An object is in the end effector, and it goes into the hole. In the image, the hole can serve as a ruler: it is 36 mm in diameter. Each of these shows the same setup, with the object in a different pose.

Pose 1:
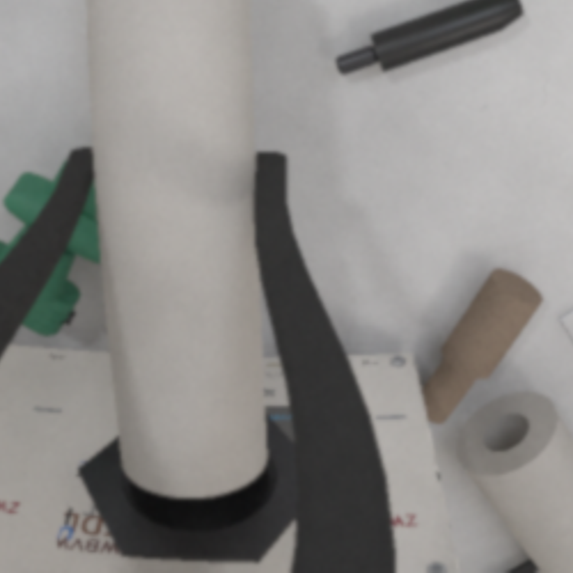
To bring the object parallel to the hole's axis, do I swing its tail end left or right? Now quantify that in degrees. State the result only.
left, 0.9°
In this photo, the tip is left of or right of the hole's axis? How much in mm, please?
left, 0.6 mm
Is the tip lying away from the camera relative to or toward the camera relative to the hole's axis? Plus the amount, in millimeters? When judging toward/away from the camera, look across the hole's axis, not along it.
toward, 2.6 mm
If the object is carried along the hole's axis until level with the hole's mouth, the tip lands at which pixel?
(197,483)

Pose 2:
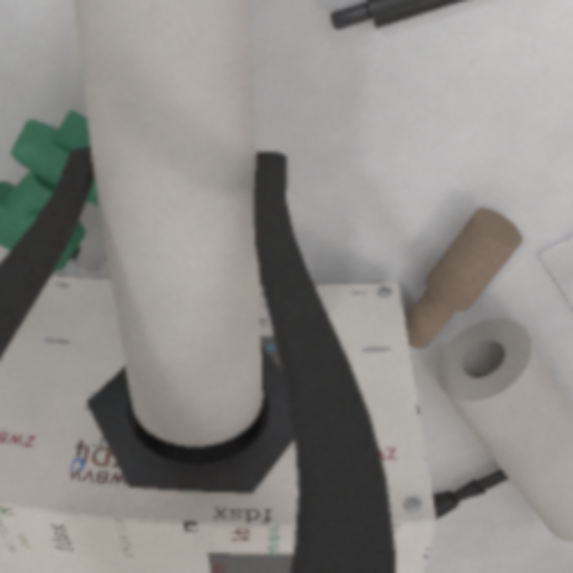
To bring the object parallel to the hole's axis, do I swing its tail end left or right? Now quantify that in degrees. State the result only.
0.0°
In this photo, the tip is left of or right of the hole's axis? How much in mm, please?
0.0 mm
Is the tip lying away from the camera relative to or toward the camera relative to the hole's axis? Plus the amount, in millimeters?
0.0 mm
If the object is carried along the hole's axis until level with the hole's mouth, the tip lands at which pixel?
(198,408)

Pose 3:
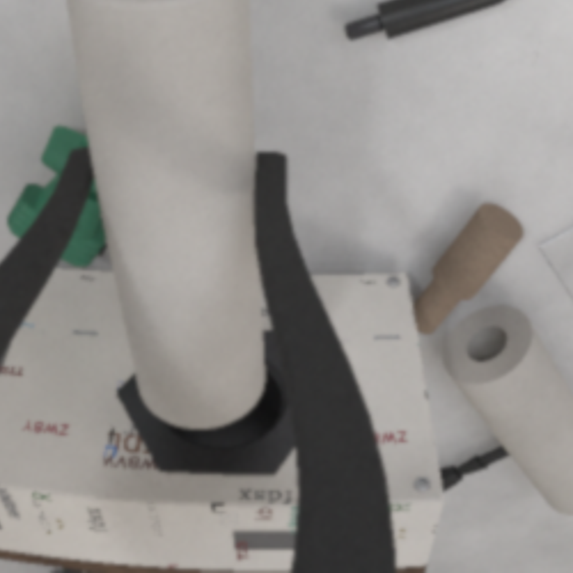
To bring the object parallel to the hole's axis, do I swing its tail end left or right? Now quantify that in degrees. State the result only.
right, 0.7°
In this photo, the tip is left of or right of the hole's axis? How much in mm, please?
left, 5.3 mm
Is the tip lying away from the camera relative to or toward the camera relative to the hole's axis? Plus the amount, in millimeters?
toward, 5.1 mm
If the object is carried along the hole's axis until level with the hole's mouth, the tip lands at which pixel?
(205,410)

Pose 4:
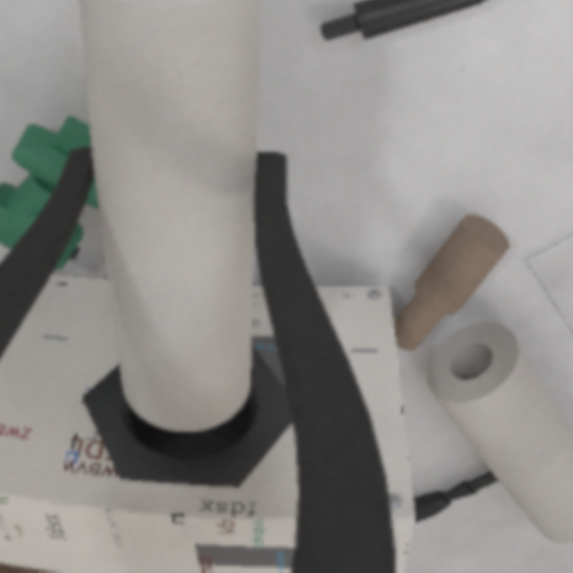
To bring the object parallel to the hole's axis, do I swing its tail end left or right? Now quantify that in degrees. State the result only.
left, 1.7°
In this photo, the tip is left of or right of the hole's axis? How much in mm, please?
0.0 mm
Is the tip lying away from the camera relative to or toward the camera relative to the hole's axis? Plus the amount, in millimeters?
0.0 mm
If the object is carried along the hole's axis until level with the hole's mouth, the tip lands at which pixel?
(189,404)

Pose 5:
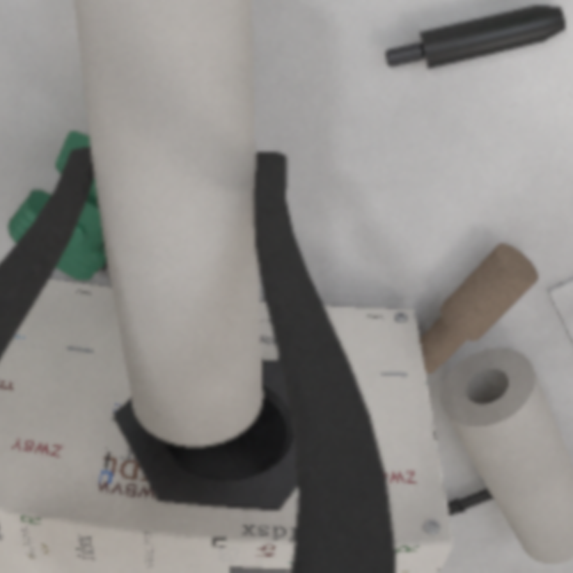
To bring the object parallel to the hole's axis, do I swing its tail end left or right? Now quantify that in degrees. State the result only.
right, 5.2°
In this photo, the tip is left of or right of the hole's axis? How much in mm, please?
left, 8.2 mm
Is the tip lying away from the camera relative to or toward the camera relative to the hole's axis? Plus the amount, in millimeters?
toward, 0.1 mm
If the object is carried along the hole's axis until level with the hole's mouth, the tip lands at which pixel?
(195,423)

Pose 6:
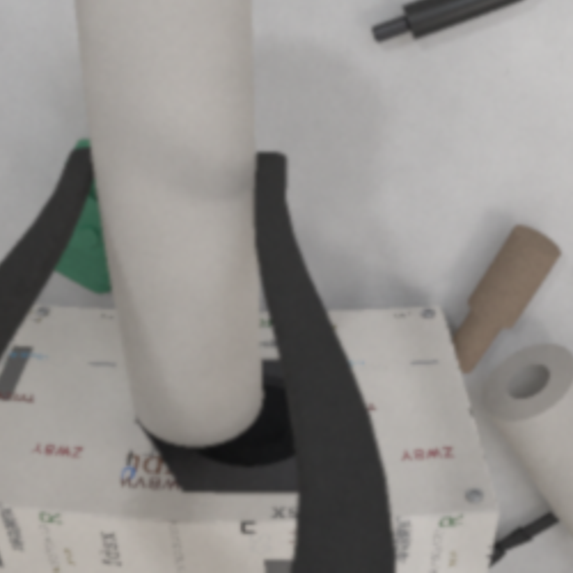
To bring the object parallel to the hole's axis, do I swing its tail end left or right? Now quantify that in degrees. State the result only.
0.0°
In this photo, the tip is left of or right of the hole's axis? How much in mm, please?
left, 14.1 mm
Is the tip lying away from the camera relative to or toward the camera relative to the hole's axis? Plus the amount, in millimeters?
away, 3.9 mm
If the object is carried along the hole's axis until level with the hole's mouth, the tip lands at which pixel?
(198,412)

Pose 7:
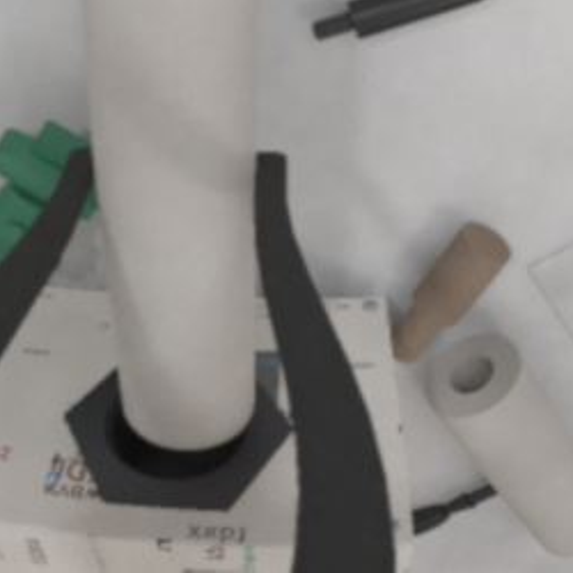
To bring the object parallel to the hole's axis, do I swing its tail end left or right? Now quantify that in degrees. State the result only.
left, 1.8°
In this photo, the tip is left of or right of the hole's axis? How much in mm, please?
right, 4.2 mm
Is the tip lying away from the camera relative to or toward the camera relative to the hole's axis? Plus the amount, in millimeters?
away, 3.2 mm
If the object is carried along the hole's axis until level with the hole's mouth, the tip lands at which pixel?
(190,413)

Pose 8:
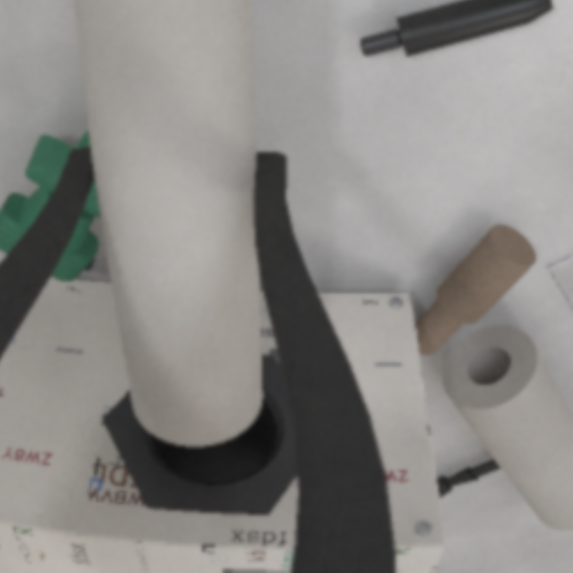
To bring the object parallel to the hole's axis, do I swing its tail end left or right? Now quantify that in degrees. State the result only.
right, 1.3°
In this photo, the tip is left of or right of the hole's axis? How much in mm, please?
left, 4.1 mm
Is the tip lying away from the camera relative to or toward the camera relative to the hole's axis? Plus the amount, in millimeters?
away, 3.1 mm
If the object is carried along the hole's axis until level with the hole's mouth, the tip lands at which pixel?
(198,418)
